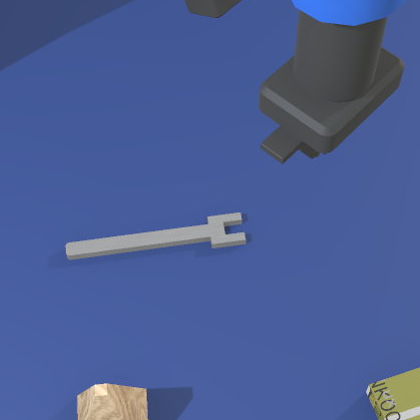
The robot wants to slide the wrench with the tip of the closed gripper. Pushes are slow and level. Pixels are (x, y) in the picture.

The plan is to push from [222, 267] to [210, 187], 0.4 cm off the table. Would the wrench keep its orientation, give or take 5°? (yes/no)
no

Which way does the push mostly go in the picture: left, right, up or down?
up
